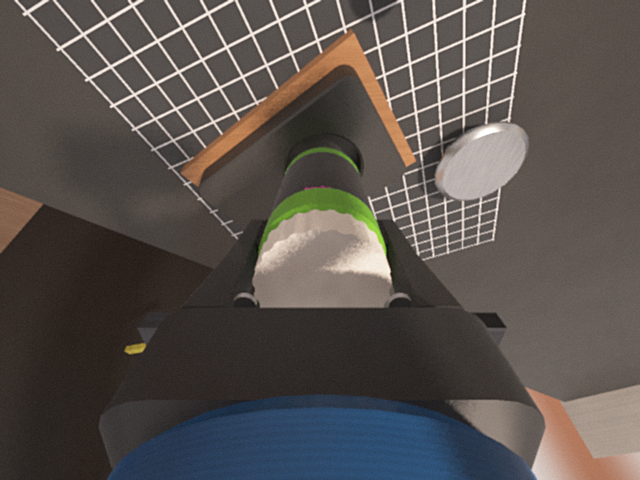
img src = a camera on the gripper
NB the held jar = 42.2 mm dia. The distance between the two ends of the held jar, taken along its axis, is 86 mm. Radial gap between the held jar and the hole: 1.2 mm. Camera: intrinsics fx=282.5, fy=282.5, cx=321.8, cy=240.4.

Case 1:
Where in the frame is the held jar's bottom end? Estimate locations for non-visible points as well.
(322, 185)
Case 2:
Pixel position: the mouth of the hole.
(323, 171)
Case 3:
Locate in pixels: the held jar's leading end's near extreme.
(316, 151)
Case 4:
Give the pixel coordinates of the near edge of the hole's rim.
(317, 136)
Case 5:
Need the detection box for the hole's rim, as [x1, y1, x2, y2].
[285, 135, 361, 201]
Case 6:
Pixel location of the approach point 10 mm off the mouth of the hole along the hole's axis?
(325, 182)
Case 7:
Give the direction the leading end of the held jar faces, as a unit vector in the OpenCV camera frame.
[0.00, -0.52, 0.86]
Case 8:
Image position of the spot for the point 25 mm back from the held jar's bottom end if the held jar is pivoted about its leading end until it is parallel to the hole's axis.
(327, 216)
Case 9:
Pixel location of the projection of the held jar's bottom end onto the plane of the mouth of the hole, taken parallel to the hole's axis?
(320, 172)
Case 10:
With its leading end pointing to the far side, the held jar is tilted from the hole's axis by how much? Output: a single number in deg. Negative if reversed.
+17
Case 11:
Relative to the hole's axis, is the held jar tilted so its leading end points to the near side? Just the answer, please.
No
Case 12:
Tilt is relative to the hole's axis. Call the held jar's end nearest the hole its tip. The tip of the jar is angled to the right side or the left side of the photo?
It is angled to the right side.
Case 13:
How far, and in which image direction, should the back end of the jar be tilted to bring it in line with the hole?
3° to the right
